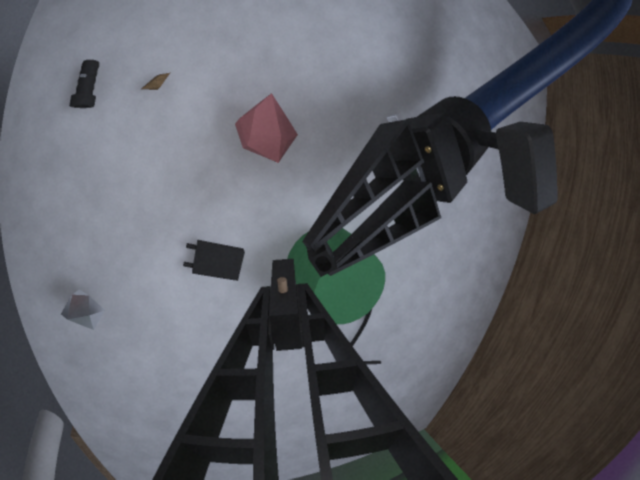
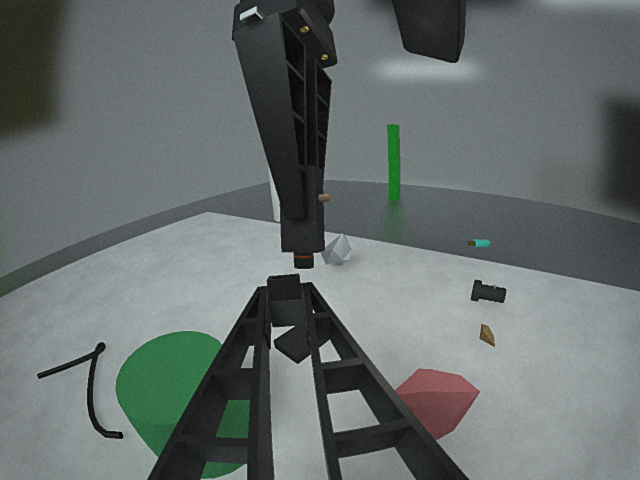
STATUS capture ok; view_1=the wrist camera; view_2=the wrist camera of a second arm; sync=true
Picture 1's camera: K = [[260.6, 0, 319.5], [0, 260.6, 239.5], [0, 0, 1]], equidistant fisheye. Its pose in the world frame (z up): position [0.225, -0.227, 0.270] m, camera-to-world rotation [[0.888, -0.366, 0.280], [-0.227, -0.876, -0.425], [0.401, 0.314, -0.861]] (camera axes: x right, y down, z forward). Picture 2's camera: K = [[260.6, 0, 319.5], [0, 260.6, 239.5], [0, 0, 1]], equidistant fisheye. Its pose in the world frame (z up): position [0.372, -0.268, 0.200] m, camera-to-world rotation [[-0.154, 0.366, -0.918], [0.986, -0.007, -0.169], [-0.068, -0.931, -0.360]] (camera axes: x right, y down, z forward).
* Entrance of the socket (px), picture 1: (323, 264)
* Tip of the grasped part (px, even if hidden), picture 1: (284, 267)
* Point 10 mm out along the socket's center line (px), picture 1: (325, 273)
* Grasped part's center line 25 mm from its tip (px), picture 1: (285, 291)
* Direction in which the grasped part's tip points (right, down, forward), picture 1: [-0.12, -0.42, 0.90]
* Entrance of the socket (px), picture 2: (283, 276)
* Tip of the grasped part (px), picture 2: (303, 267)
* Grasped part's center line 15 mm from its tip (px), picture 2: (302, 241)
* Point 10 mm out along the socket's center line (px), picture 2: (281, 256)
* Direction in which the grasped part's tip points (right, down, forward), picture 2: [0.03, 1.00, 0.07]
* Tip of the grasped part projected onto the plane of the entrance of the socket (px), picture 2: (304, 268)
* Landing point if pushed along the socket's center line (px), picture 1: (284, 267)
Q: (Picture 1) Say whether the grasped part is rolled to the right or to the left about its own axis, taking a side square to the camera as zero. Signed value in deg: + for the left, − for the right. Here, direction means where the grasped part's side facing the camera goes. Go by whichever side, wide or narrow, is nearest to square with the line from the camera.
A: 5
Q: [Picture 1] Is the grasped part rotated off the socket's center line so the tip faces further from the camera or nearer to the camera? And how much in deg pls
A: 3° further
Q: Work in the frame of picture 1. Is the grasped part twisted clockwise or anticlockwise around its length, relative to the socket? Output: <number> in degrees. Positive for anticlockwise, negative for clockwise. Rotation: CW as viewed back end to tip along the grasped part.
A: -27
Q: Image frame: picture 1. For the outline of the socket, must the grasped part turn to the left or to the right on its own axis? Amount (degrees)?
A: 27° left
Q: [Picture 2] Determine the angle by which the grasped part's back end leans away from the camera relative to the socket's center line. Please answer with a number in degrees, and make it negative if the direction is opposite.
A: -2
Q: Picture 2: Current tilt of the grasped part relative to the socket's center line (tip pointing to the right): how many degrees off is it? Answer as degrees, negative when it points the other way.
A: -3
